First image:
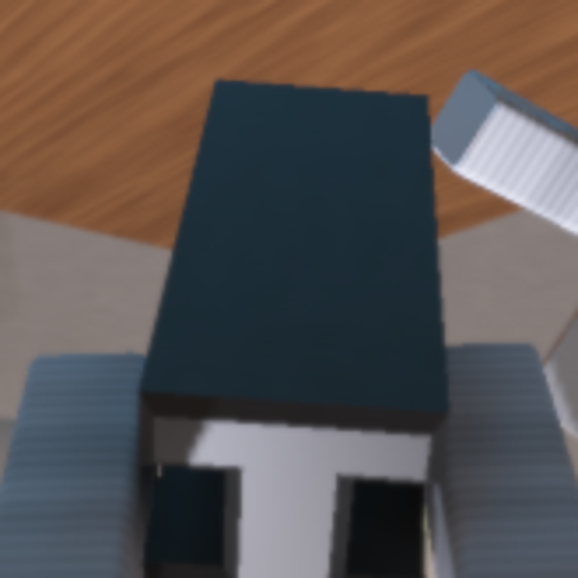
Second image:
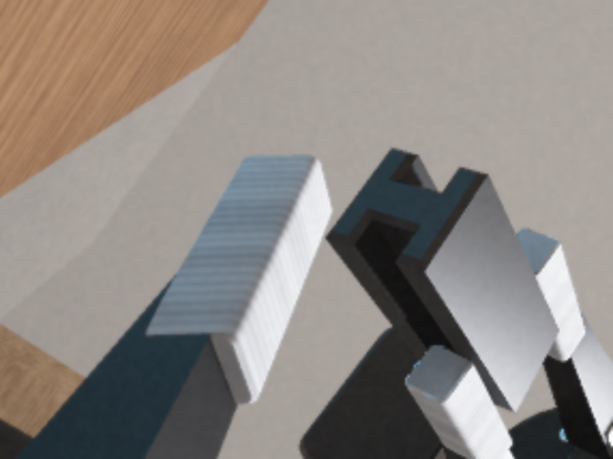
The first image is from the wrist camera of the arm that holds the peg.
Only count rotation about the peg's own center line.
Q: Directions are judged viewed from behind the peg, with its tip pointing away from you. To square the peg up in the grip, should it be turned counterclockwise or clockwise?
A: counterclockwise
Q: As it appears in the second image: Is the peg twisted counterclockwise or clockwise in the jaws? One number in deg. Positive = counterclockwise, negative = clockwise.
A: 4
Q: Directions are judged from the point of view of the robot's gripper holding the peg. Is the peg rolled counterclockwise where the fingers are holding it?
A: no
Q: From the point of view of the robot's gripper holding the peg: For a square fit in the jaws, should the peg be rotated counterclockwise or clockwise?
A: counterclockwise
